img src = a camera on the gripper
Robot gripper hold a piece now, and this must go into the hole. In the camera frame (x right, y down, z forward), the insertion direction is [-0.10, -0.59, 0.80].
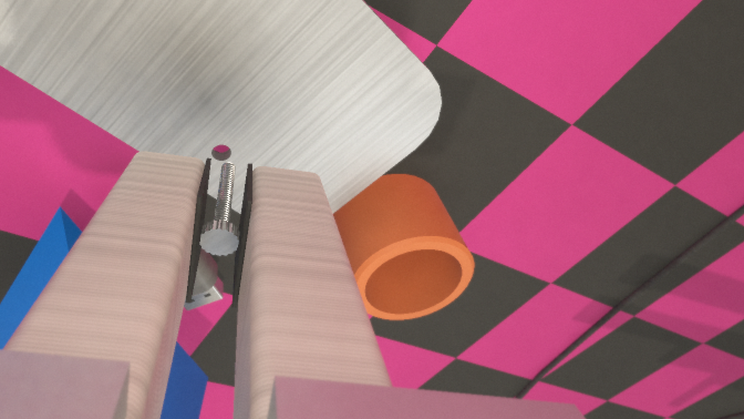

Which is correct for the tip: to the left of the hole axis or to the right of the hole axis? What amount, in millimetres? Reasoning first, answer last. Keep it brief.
Tip at [228, 167], hole at [221, 152]
Gap along the axis ≈ 8.2 mm
Pushed straight in, it lands at [227, 144]
Its miss has a component of 6.3 px to the right
Scale that way ≈ 4.52 px/mm
Offset = 6.3 / 4.52 = 1.4 mm
=> Right, 1.4 mm
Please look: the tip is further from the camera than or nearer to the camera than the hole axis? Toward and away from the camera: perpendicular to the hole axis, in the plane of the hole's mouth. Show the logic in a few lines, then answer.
Tip at [228, 167], hole at [221, 152]
Gap along the axis ≈ 8.2 mm
Pushed straight in, it lands at [227, 144]
Its miss has a component of 8.3 px nearer to the camera
Scale that way ≈ 3.67 px/mm
Offset = 8.3 / 3.67 = 2.3 mm
=> Nearer
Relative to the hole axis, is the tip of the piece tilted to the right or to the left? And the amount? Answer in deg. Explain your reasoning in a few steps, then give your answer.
Tip at [228, 167]
20 mm back along its center line: [219, 240]
If it were straight, that would be at [233, 236]
The difference has a component of 13.8 px to the left
At about 5.7 px/mm, that's 13.8 / 5.7 = 2.4 mm
Its rear end leans asin(2.4 / 20) = 7° that way, so its tip points to the right
=> Right, 7°
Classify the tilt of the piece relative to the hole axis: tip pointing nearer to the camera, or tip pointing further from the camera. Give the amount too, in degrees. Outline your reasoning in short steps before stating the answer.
If it were straight, the piece would be seen about 38° from end-on
It's seen about 41° from end-on
Its rear end leans 41 - 38 = 3° further from the camera, so its tip points nearer to the camera
=> Nearer, 3°
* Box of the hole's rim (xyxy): [211, 144, 231, 160]
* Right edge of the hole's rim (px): [231, 152]
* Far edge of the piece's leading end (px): [229, 172]
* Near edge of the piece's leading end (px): [228, 161]
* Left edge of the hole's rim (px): [211, 153]
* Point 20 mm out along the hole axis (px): [224, 214]
